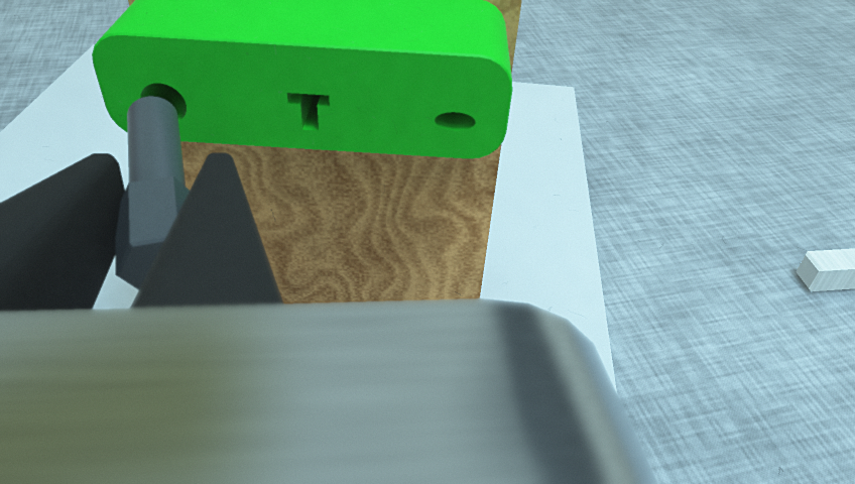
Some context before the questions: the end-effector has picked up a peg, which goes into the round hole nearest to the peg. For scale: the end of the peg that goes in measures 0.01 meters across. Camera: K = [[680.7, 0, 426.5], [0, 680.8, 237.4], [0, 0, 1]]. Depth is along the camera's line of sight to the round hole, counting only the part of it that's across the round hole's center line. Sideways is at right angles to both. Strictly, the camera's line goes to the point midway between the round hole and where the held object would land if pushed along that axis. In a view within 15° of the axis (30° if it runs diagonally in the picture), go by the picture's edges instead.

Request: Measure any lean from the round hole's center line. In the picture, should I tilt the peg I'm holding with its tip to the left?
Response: No
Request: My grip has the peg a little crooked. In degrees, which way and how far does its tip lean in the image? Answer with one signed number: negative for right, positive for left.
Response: 17.8°
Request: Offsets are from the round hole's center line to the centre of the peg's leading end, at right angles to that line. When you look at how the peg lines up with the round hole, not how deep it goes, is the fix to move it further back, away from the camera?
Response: Yes
